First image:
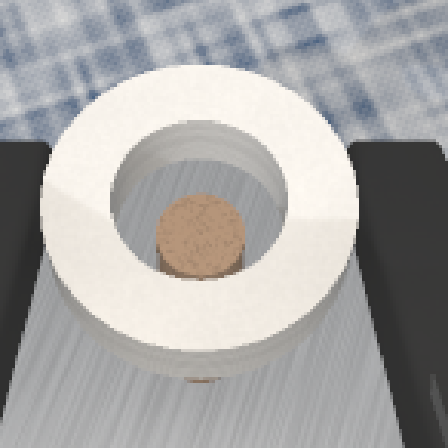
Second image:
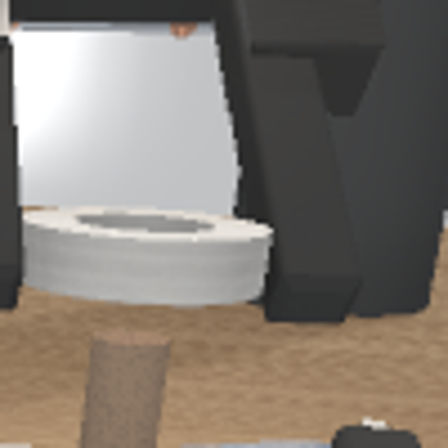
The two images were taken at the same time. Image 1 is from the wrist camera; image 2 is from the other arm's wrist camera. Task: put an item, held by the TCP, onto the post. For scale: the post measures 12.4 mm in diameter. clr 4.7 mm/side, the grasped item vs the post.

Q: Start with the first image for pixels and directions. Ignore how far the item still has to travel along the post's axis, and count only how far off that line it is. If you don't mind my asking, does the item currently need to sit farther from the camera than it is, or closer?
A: farther
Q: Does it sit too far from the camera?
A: No.
